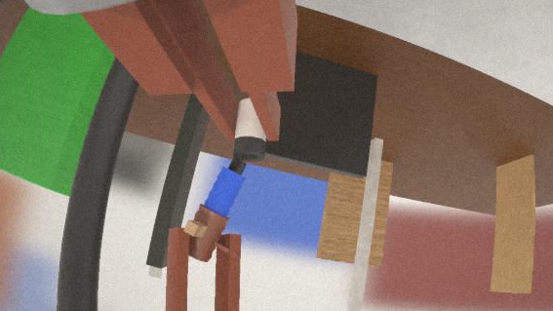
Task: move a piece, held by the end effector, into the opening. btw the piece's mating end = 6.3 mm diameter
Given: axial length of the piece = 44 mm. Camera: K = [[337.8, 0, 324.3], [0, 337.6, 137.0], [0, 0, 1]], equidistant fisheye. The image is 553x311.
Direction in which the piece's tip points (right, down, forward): [0.42, -0.87, 0.26]
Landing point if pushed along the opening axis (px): (240,157)

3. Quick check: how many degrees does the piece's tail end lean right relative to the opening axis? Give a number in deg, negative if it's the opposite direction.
-23

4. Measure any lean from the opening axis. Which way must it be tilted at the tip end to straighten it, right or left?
left
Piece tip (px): (240,160)
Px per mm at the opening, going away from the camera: 0.7
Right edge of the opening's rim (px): (257,157)
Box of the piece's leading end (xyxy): [233, 157, 247, 164]
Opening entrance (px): (248,156)
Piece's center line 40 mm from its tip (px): (198,246)

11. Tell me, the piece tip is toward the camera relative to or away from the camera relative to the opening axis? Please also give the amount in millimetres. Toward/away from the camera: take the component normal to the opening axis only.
Away, 1.6 mm

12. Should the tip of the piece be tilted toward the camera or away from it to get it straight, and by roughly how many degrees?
Away from the camera, 11°
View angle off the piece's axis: 85 degrees
